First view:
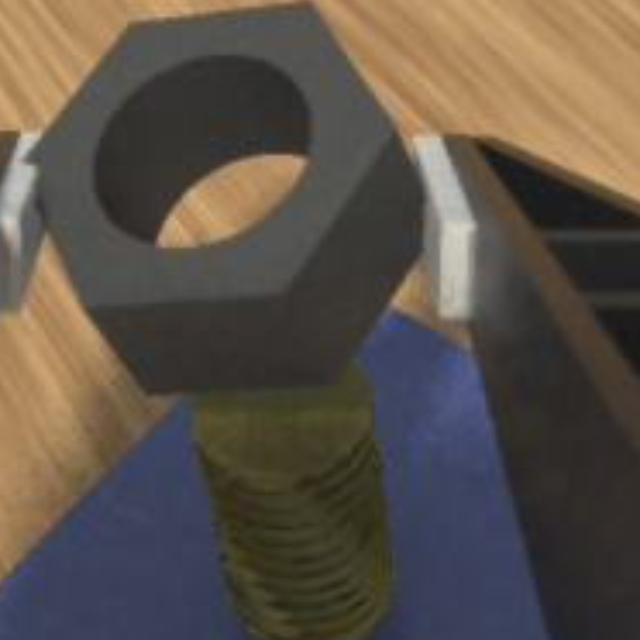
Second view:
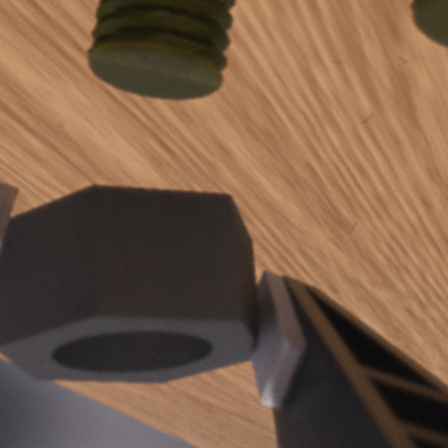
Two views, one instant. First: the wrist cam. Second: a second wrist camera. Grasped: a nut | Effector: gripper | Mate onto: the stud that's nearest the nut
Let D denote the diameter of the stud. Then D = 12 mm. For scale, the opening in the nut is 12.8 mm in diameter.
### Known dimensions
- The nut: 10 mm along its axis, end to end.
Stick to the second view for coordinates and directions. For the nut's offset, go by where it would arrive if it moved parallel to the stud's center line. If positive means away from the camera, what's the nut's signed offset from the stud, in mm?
+1 mm
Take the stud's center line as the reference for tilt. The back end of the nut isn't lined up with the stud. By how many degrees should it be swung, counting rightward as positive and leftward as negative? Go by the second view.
-12°
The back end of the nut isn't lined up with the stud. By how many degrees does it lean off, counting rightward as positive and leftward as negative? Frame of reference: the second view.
+12°
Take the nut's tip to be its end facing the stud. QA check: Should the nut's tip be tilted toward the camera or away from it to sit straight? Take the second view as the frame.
The tip should be tilted 7° toward the camera.
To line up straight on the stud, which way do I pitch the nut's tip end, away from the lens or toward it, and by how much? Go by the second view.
Toward the lens, 7°
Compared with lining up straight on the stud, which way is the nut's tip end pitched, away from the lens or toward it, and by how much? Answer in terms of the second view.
Away from the lens, 7°
